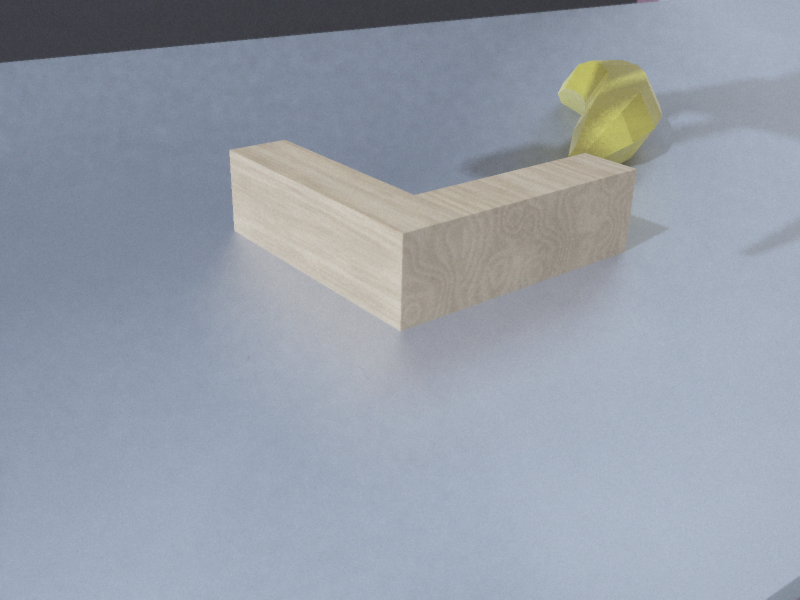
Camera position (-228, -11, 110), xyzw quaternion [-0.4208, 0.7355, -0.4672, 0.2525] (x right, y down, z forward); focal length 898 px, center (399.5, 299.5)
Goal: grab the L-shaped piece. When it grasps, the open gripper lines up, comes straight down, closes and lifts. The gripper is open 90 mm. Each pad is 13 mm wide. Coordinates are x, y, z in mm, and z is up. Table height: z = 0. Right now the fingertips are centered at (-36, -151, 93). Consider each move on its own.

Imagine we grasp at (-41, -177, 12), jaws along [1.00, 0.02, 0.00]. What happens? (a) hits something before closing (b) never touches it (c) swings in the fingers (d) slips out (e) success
e

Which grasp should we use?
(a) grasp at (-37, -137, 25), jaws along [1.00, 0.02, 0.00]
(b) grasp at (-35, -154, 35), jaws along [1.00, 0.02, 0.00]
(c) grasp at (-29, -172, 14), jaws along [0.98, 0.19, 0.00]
(c)

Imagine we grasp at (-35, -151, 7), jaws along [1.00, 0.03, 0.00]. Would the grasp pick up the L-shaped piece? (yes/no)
yes

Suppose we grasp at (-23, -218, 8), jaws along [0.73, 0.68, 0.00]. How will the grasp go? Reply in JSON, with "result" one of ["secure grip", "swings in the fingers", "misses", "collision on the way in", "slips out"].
{"result": "slips out"}

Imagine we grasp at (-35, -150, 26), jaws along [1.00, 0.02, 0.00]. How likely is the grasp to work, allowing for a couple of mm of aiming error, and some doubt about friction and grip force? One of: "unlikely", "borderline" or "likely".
borderline

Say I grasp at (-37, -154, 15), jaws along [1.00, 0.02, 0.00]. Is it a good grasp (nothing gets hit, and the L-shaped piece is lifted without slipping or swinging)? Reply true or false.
true

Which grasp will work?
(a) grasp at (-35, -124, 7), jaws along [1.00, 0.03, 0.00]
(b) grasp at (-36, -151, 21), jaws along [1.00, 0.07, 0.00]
(b)
